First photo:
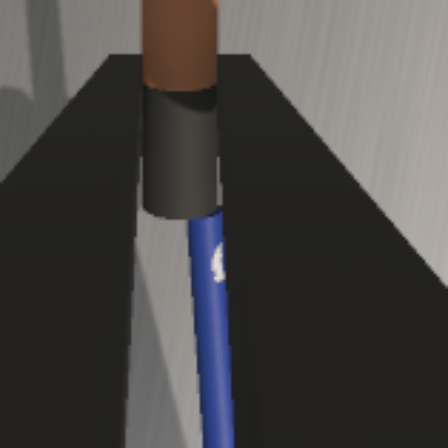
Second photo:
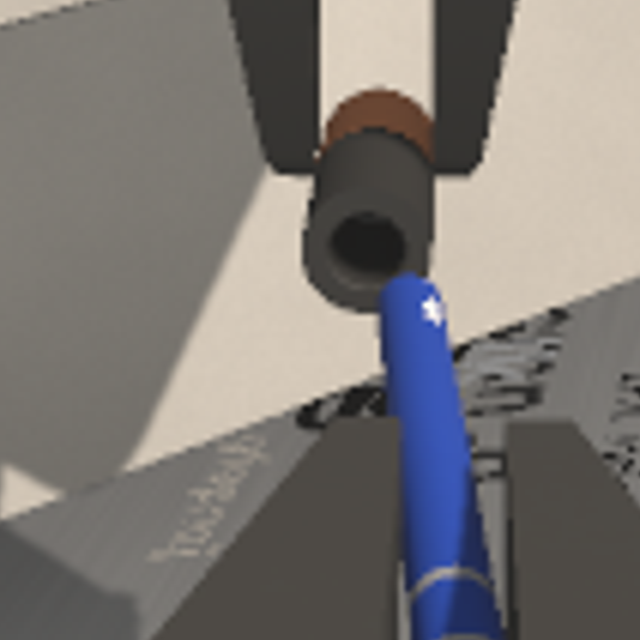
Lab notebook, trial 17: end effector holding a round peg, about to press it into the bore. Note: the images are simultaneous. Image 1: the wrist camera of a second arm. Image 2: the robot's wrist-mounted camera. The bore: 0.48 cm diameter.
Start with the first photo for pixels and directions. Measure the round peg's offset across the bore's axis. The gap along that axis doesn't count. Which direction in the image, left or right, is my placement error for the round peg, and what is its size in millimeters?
Right, 3 mm
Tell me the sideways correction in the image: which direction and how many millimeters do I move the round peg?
Left, 3 mm
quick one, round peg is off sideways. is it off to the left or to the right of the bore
to the right
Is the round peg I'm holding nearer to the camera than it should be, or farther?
It's farther than it should be.
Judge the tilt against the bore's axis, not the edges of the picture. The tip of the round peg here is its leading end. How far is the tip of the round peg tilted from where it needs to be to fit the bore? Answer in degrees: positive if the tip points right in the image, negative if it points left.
-4.2°
